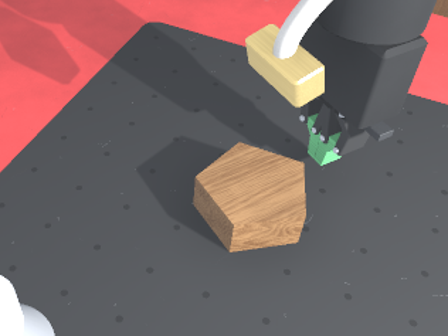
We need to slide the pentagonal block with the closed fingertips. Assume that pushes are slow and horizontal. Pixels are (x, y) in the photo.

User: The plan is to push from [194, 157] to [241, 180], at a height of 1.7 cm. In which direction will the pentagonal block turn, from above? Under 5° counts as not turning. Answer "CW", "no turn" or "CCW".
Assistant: CW
